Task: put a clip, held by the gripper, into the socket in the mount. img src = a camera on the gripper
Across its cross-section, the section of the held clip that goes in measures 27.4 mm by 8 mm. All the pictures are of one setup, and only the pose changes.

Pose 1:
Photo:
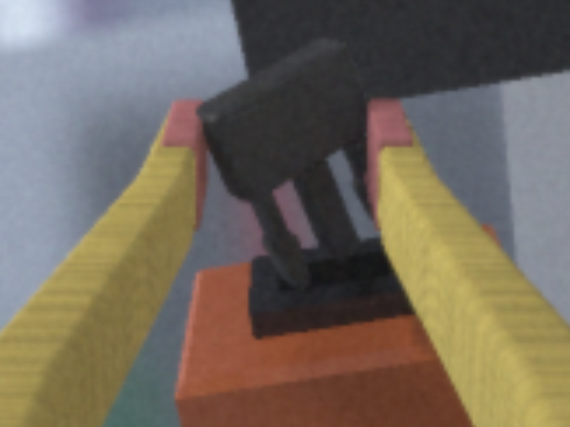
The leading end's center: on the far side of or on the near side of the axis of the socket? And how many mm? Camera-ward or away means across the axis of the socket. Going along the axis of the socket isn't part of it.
Far side, 3 mm
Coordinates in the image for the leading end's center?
(341, 250)

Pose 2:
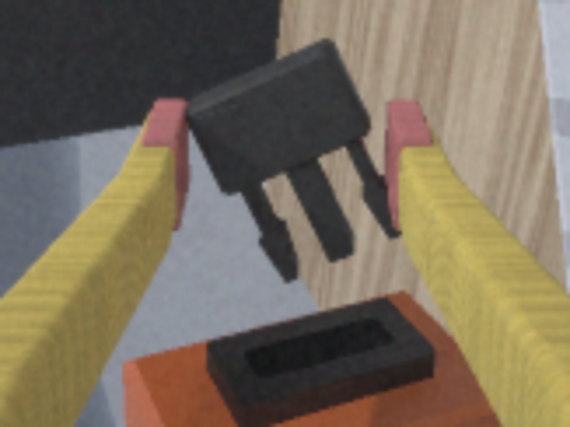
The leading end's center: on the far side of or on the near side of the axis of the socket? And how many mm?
Far side, 7 mm
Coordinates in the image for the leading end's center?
(343, 250)

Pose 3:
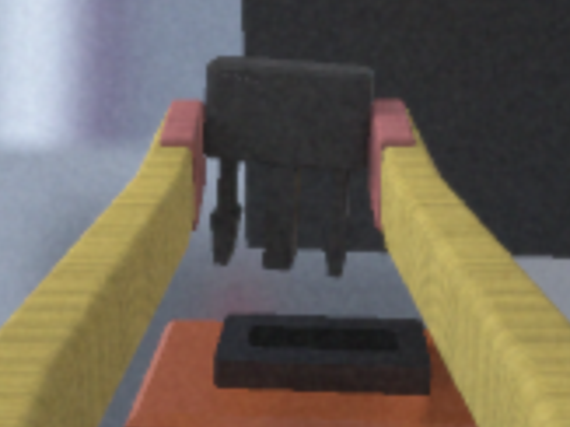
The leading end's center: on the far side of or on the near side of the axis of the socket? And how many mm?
Far side, 1 mm
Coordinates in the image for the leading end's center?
(279, 263)
